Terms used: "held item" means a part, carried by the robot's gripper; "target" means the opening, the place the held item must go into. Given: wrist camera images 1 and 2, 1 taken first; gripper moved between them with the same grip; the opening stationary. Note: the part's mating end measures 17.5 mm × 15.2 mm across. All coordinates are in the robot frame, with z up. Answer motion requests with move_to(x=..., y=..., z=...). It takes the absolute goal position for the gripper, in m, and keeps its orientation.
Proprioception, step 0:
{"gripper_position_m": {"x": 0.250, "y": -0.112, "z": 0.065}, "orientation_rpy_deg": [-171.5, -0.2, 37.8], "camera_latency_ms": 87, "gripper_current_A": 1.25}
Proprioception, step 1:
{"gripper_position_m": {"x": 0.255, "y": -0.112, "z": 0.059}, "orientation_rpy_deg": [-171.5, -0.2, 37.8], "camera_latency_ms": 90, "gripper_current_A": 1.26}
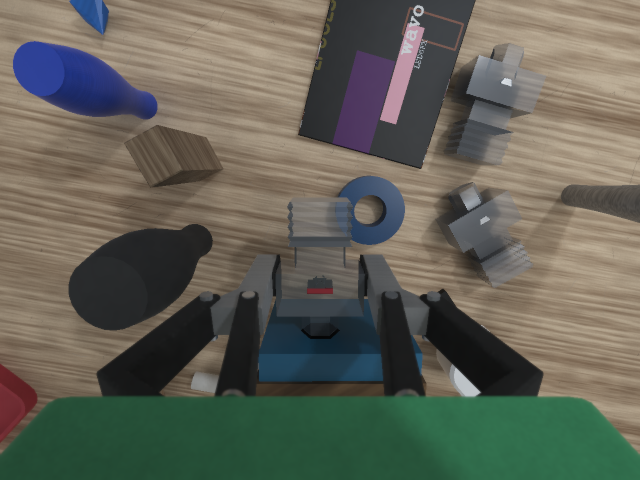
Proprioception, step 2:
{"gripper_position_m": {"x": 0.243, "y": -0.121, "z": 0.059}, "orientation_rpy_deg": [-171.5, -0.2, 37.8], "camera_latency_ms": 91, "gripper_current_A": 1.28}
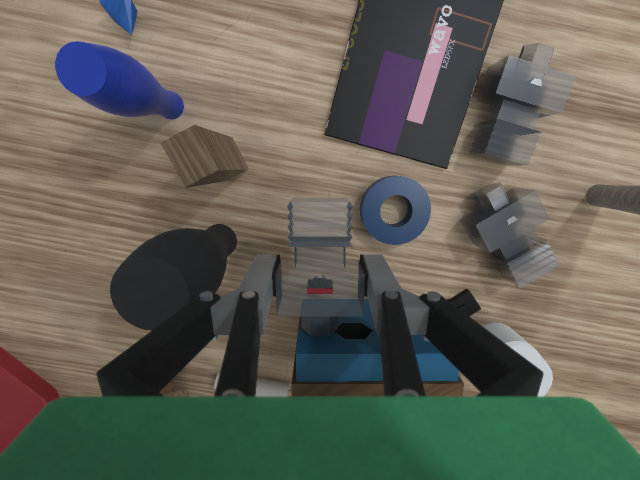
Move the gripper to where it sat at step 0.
move_to(x=0.250, y=-0.112, z=0.065)
